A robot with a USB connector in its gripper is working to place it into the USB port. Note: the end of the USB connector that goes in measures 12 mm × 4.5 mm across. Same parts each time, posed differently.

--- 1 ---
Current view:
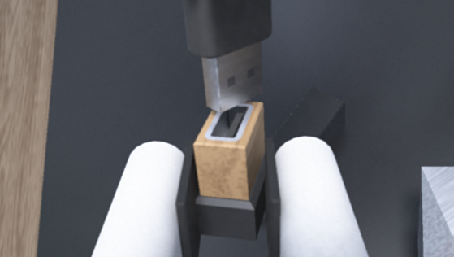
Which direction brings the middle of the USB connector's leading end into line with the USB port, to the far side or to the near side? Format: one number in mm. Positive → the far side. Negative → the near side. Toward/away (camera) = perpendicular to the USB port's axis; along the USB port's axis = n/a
-4.3

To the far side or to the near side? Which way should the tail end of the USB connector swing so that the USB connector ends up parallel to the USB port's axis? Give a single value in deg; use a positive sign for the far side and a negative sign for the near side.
-2

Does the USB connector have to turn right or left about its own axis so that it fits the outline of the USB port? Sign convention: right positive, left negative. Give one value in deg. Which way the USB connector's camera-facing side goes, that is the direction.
34

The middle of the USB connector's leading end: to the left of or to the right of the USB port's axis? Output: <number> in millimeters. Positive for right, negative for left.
1.4
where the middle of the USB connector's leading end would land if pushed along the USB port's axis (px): (236, 110)
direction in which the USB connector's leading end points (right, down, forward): [0.05, 0.80, 0.60]

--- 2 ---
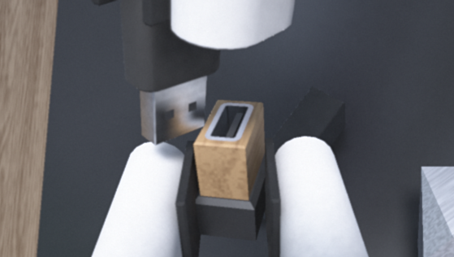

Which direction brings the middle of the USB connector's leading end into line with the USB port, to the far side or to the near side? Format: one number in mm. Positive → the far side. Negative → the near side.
3.4

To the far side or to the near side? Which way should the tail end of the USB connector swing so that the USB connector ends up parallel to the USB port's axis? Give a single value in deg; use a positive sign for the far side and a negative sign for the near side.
2

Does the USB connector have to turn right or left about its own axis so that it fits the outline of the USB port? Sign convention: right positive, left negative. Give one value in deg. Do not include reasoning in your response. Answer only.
34

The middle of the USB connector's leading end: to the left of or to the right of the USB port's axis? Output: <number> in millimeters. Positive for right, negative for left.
-11.4
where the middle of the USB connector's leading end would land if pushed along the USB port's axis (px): (174, 136)
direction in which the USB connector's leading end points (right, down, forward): [-0.10, 0.76, 0.64]

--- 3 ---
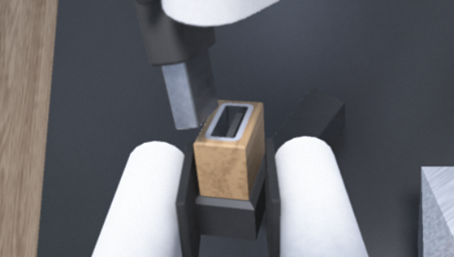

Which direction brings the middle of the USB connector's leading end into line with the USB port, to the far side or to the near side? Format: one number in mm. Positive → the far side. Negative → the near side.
5.1

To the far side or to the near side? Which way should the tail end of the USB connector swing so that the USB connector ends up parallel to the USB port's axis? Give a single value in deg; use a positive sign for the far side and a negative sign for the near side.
-12

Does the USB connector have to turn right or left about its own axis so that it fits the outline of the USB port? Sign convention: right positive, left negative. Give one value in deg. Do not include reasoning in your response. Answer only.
2

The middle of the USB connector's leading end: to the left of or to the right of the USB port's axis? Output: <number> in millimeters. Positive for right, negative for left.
-6.1
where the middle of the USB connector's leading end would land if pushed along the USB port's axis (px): (201, 137)
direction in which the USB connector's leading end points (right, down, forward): [0.16, 0.88, 0.45]

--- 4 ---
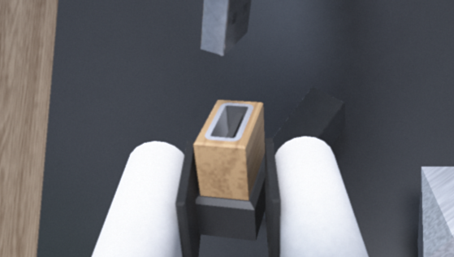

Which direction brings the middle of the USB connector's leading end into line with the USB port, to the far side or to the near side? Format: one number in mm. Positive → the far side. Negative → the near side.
-0.1

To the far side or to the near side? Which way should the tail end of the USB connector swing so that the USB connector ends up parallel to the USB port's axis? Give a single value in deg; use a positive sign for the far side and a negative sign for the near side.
3

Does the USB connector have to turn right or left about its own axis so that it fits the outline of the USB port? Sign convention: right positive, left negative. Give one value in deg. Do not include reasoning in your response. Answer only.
8

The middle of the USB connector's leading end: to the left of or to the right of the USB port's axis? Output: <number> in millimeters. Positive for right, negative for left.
0.2
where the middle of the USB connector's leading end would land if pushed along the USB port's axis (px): (231, 120)
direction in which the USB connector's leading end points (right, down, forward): [-0.12, 0.75, 0.66]

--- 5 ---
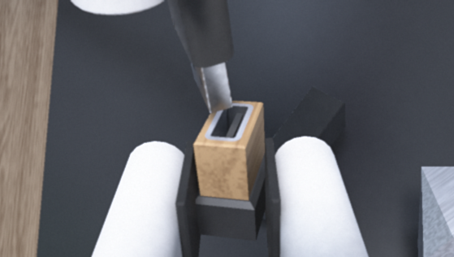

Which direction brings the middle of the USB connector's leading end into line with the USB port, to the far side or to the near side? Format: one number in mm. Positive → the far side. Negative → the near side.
-0.8

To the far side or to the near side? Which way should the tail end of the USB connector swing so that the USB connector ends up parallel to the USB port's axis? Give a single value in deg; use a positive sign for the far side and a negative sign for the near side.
12

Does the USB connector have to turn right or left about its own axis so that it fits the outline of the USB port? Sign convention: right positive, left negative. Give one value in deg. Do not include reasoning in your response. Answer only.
-31

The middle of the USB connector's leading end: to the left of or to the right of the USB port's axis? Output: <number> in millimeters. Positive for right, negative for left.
-2.9
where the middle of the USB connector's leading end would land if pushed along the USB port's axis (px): (215, 120)
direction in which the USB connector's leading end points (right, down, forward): [0.10, 0.63, 0.77]

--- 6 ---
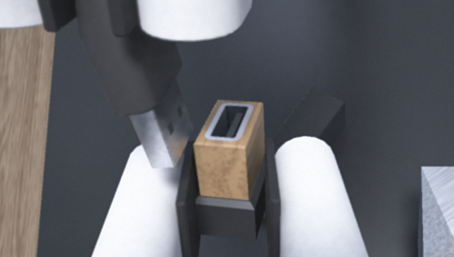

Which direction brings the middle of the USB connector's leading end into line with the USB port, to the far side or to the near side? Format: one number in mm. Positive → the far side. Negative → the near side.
12.4

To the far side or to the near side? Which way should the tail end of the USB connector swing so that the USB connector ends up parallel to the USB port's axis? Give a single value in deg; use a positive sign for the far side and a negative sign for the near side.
-2

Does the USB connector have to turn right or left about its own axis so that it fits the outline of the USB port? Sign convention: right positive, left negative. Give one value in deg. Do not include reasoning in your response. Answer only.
-2

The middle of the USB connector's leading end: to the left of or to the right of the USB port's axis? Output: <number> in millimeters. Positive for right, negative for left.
-11.2
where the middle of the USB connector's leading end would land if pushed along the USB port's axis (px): (176, 161)
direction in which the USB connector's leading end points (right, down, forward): [0.23, 0.76, 0.61]

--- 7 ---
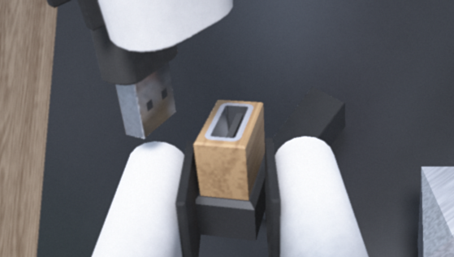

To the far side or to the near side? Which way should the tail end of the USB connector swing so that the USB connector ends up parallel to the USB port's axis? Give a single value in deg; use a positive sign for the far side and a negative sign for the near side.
-2

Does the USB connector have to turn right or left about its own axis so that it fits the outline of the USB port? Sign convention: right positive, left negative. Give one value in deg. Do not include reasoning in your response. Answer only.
12

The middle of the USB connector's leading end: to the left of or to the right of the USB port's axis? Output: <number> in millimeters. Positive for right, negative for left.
-15.8
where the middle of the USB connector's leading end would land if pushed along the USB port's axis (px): (152, 125)
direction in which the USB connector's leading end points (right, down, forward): [0.04, 0.80, 0.60]

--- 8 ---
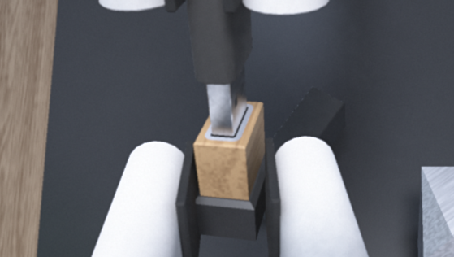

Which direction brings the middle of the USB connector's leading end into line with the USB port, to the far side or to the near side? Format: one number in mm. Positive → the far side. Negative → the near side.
0.0

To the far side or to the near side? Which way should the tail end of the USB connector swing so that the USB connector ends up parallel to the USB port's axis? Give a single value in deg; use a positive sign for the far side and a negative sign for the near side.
0

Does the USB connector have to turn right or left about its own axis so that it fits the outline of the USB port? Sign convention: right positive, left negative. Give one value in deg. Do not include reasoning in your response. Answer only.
0

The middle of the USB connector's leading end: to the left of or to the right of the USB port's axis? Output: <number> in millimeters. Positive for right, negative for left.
0.0
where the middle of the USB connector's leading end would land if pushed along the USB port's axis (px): (230, 121)
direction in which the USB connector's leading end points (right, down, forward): [0.05, 0.78, 0.63]
